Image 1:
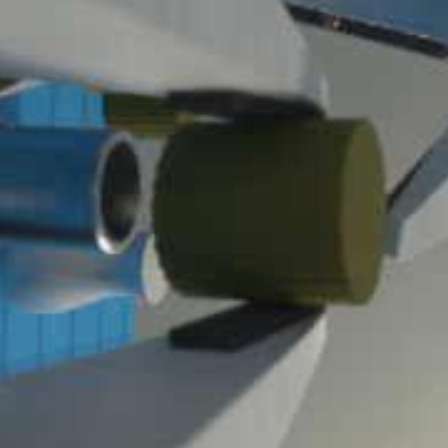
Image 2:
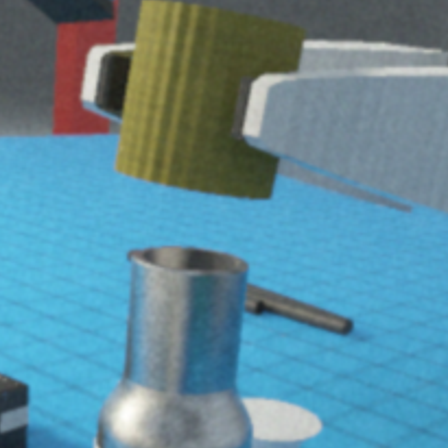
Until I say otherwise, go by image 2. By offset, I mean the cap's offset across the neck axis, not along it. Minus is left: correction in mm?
0.6 mm

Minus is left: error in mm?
-0.6 mm

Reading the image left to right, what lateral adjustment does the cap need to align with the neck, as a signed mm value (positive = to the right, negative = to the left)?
+0.6 mm

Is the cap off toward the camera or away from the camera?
away from the camera

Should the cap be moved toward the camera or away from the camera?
toward the camera

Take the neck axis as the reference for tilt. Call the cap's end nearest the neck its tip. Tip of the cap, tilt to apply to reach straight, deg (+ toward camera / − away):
-3°

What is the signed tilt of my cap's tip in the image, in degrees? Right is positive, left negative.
-6°
